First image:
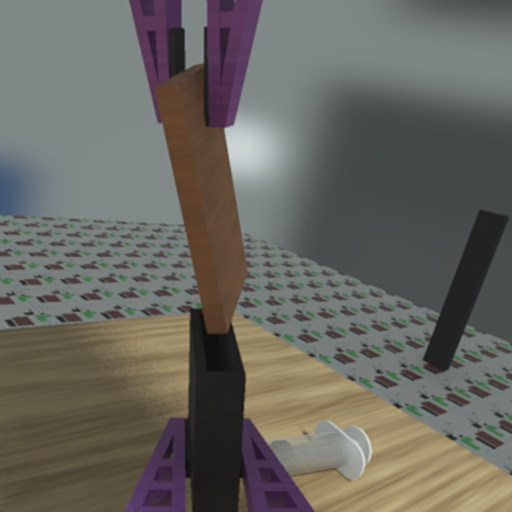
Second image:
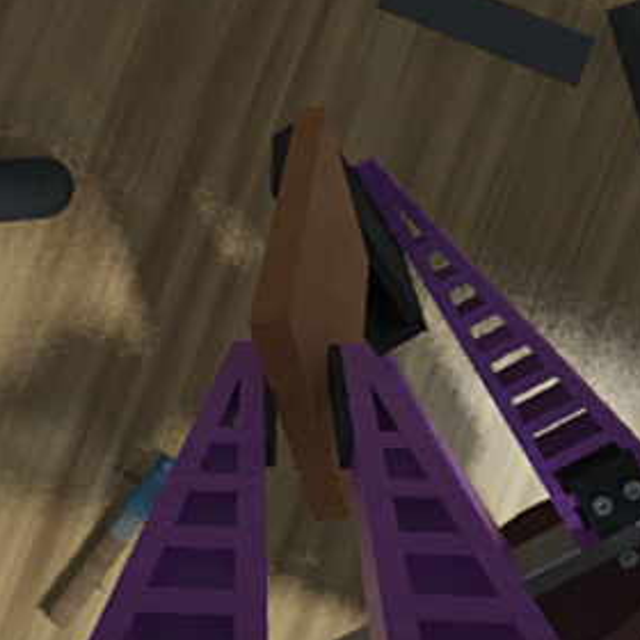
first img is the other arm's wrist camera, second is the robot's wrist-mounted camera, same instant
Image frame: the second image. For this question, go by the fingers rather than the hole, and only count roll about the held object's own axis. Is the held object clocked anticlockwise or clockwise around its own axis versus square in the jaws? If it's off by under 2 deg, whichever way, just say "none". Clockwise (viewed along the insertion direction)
Anticlockwise
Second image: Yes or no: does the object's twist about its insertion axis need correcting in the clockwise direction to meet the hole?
No
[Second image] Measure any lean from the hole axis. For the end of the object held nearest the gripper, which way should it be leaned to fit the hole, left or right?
right
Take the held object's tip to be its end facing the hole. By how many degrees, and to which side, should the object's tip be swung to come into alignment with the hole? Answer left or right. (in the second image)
8.7 degrees, left
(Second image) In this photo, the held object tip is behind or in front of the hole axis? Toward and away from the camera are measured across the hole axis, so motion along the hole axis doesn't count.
In front
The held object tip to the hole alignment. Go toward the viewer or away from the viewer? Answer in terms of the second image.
Away
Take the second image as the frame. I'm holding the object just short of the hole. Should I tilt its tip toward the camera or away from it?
Away from the camera.
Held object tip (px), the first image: (229,300)
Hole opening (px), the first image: (214,337)
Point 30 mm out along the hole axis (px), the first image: (217,235)
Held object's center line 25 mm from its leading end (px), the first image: (216,227)
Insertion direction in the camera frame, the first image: [-0.01, 0.94, 0.33]
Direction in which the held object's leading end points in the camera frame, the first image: [0.21, 0.87, 0.44]
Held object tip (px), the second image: (334,187)
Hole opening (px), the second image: (350,261)
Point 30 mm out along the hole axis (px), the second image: (360,322)
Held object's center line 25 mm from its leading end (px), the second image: (324,256)
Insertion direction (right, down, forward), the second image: [0.03, -0.17, 0.99]
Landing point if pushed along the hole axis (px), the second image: (333,181)
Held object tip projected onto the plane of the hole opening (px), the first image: (229,313)
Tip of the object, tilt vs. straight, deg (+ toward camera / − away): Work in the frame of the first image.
-8.6°
